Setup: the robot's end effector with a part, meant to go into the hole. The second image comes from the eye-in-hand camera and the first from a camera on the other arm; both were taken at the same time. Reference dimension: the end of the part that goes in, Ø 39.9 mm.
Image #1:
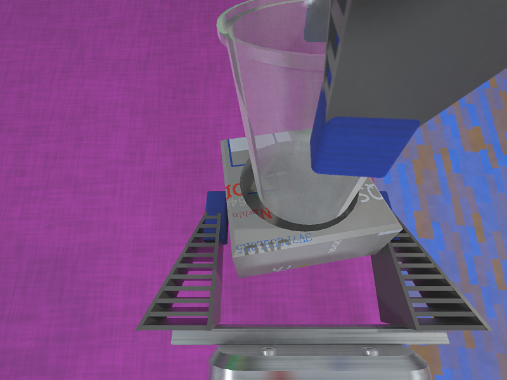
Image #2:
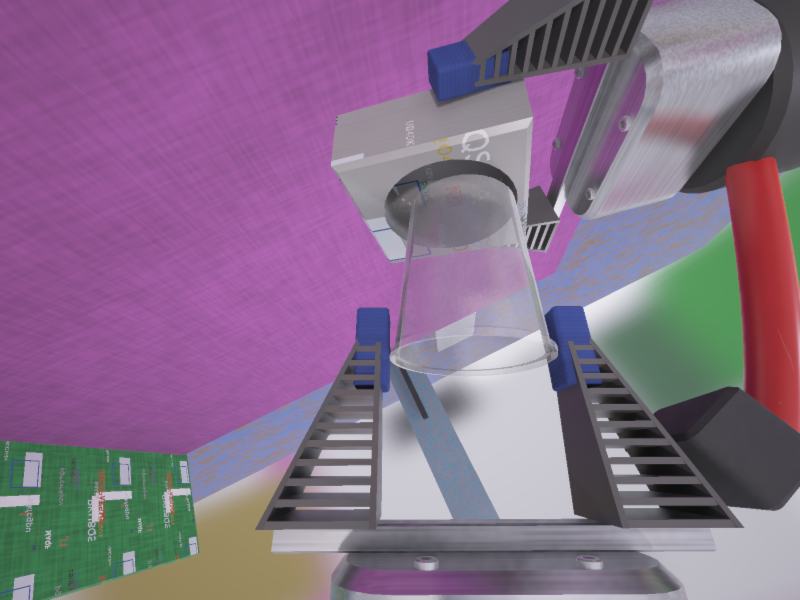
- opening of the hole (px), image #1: (297, 178)
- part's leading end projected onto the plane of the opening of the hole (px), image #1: (302, 187)
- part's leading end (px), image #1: (303, 184)
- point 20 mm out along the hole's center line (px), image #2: (452, 253)
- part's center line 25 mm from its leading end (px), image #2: (465, 268)
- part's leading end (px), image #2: (461, 211)

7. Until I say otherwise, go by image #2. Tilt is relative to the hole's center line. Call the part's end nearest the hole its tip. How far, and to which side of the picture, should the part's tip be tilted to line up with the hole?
2° to the left

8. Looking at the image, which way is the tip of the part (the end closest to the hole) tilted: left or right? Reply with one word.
right
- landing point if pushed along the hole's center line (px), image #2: (461, 207)
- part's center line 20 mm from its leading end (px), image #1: (309, 147)
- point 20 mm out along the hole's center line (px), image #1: (304, 144)

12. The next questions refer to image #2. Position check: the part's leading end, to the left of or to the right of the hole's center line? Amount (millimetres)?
4.8 mm right

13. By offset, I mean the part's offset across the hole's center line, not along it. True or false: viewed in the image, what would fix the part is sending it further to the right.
False
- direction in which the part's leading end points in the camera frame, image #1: [0.06, 0.64, 0.77]
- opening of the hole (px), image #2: (449, 211)
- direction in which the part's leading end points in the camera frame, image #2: [0.03, -0.91, 0.40]

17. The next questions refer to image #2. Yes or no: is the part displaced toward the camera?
Yes

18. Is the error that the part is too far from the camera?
No
